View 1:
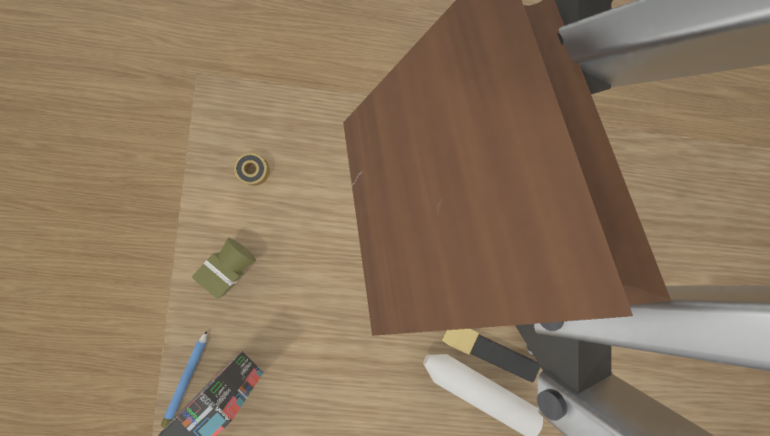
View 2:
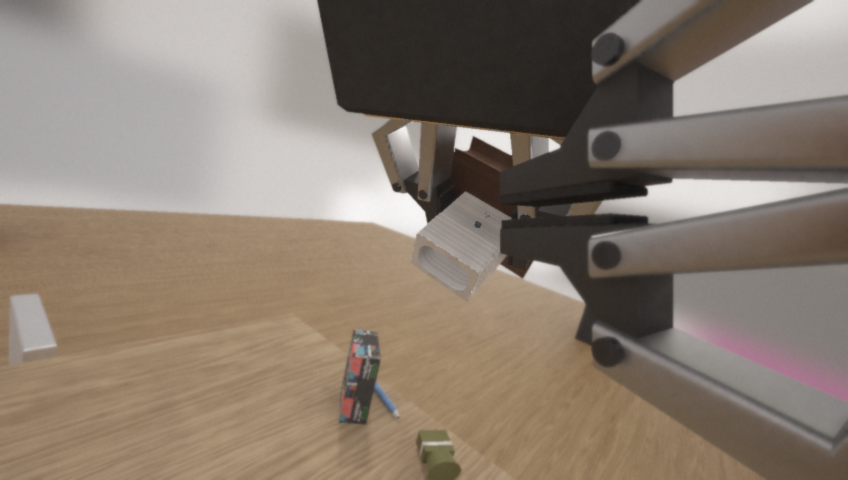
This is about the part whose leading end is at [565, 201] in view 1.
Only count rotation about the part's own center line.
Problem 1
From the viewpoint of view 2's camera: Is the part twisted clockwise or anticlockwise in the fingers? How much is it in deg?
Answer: Clockwise, 18°

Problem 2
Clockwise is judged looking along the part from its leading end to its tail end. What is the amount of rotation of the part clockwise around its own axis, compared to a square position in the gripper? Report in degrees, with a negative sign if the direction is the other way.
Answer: 18

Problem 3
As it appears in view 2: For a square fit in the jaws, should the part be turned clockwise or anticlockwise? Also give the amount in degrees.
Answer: Anticlockwise, 18°

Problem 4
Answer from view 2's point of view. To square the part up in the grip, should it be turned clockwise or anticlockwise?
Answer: Anticlockwise
